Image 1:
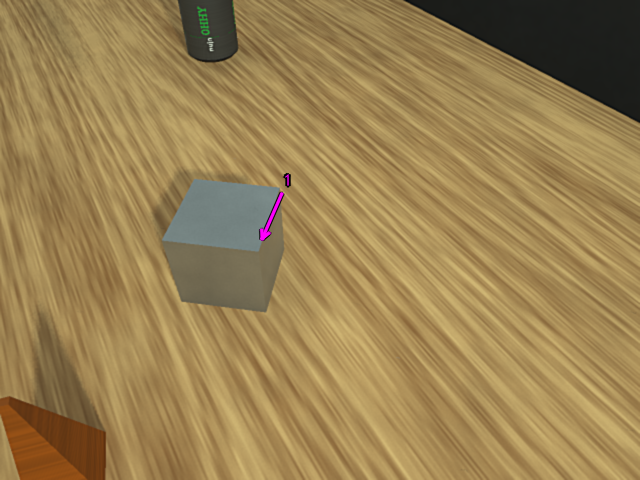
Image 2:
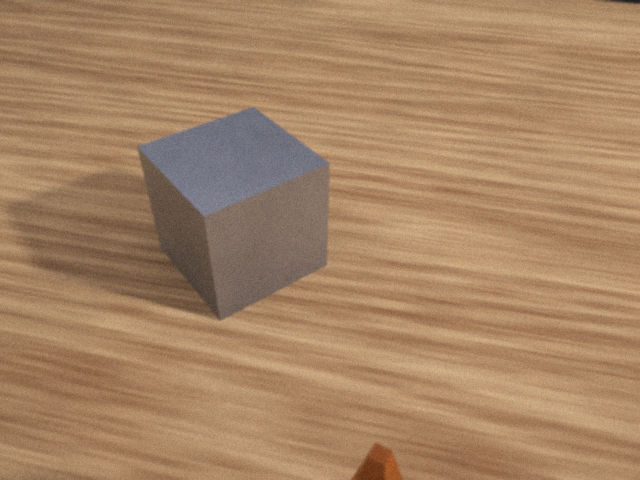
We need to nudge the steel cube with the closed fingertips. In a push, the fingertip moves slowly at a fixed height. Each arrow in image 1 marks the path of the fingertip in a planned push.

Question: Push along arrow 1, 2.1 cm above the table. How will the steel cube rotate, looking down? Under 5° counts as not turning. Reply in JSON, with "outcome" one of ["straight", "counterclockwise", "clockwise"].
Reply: {"outcome": "clockwise"}
